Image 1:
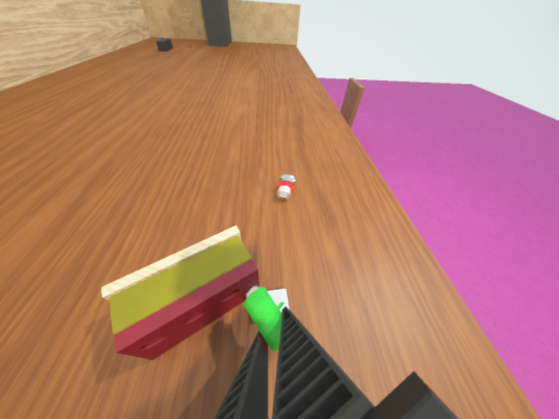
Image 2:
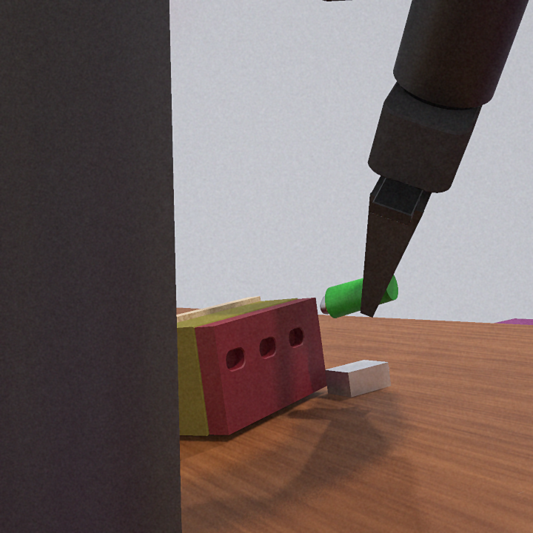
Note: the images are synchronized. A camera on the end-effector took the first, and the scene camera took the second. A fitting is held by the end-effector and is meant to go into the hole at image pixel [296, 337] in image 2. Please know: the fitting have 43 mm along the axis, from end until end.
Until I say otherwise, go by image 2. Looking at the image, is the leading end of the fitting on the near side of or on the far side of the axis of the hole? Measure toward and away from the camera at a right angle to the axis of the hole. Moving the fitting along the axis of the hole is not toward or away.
Far side
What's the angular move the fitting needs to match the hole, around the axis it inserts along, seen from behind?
29.6 degrees clockwise
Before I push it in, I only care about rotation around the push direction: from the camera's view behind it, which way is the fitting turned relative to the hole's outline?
Counterclockwise
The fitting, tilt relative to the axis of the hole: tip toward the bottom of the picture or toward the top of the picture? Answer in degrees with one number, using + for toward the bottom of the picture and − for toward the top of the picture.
10.7
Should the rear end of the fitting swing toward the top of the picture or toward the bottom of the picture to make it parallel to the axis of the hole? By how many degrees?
Down, 10.7°
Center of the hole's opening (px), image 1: (230, 295)
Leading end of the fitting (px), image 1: (251, 291)
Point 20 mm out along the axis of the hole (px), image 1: (241, 316)
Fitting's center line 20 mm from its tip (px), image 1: (264, 312)
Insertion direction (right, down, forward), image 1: [-0.56, -0.63, 0.54]
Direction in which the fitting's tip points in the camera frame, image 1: [-0.59, -0.49, 0.65]
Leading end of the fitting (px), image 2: (324, 305)
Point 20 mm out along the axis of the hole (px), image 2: (328, 335)
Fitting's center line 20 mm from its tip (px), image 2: (355, 296)
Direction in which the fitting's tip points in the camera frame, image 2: [-0.82, 0.28, 0.50]
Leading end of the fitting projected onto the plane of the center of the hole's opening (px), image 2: (305, 306)
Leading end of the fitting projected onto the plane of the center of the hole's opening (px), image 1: (244, 279)
